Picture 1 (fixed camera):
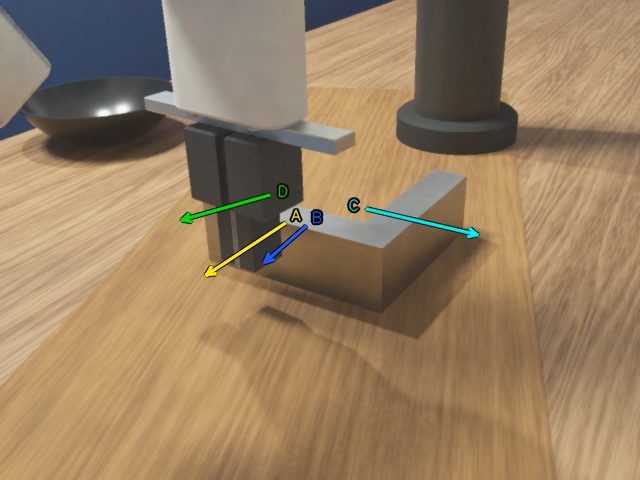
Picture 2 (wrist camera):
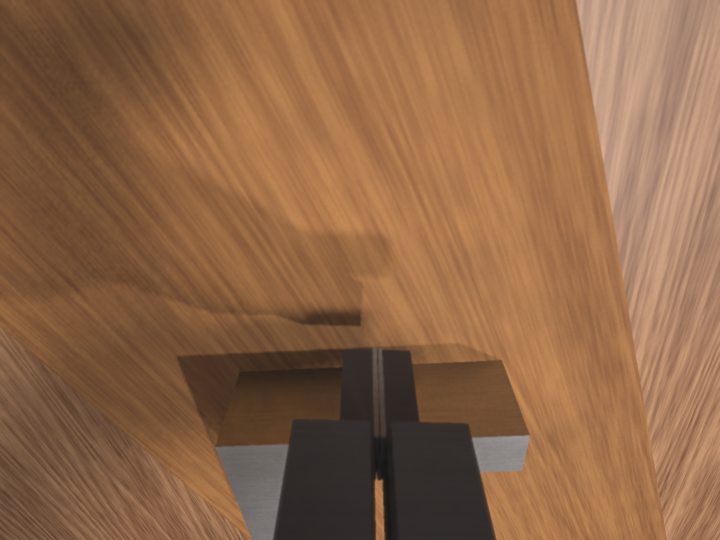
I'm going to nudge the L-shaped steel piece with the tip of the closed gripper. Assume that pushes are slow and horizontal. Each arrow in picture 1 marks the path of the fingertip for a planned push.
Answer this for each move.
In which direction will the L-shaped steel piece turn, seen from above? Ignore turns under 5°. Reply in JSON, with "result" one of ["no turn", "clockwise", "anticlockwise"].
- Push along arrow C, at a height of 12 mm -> {"result": "clockwise"}
